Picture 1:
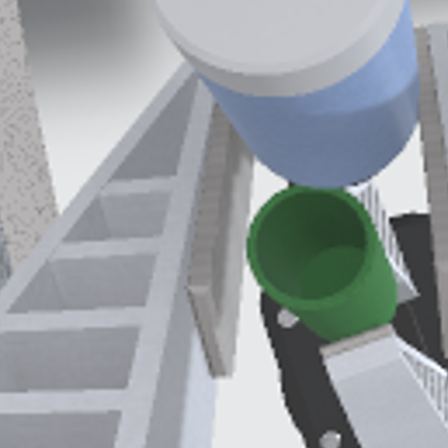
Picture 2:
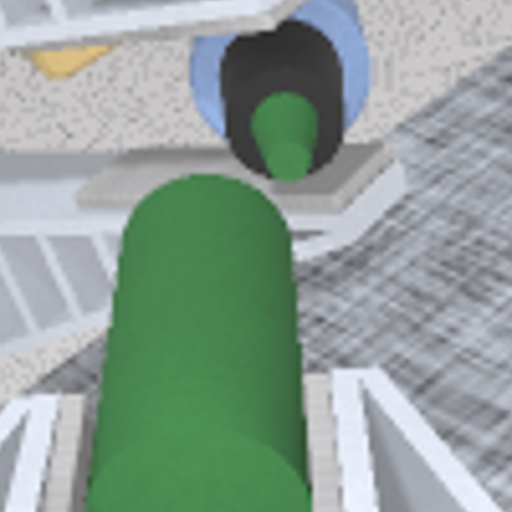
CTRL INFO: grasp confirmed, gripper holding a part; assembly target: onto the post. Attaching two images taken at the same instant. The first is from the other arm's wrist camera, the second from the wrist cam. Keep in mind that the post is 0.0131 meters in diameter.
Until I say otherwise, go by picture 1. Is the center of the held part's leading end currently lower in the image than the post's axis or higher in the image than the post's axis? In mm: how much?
lower, 10.6 mm

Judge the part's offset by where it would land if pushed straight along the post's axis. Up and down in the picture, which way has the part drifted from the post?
Down

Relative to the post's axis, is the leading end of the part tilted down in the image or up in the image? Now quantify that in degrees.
0°
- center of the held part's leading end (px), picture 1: (311, 244)
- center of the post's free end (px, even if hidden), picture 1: (351, 159)
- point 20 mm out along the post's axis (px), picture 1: (365, 195)
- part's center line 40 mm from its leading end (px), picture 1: (344, 290)
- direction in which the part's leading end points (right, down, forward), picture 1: [-0.14, -0.37, -0.92]
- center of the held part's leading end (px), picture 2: (206, 252)
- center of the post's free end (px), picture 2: (288, 162)
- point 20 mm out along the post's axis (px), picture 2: (296, 254)
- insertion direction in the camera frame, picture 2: [0.01, -0.49, 0.87]
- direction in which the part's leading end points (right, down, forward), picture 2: [0.01, -0.49, 0.87]
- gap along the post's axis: 0.2 mm
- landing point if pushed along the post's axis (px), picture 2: (206, 251)
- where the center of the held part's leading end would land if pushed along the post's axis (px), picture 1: (310, 244)
